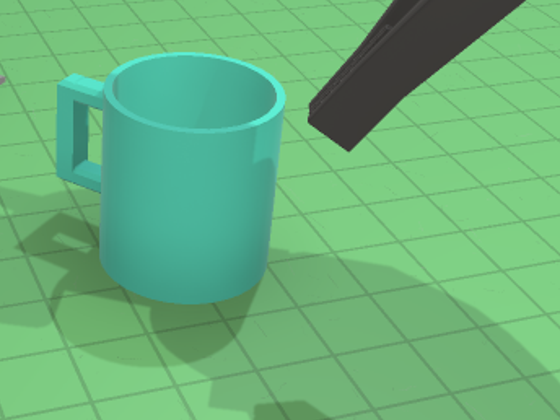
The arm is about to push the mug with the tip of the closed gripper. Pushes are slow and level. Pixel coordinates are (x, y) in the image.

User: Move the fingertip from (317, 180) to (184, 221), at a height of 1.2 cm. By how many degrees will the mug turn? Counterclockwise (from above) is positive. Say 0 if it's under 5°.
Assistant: 0
